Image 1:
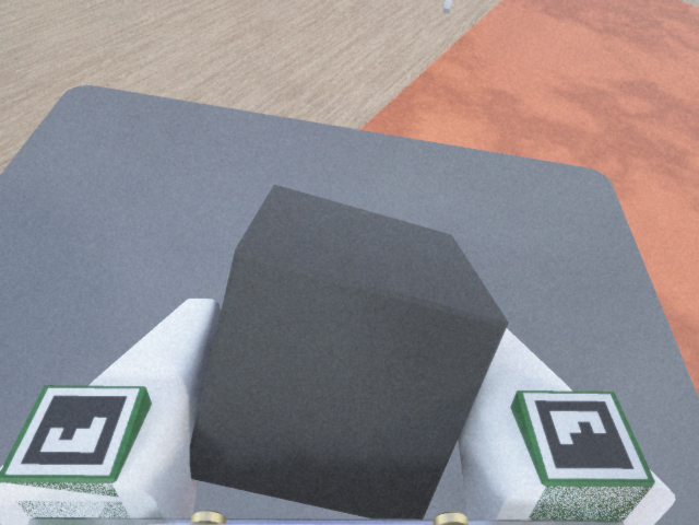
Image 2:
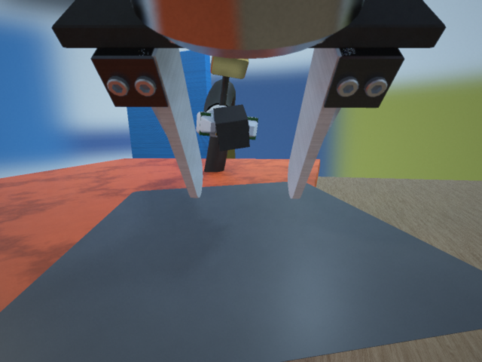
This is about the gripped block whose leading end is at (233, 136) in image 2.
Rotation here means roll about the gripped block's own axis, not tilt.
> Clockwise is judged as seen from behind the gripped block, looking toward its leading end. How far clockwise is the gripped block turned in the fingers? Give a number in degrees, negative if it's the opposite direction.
15
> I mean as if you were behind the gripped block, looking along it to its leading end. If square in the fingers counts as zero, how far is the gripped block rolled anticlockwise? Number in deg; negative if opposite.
-15
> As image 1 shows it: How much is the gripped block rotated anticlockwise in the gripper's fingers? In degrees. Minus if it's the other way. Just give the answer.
-15
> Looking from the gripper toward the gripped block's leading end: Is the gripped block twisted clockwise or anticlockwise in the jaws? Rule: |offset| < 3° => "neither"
Clockwise
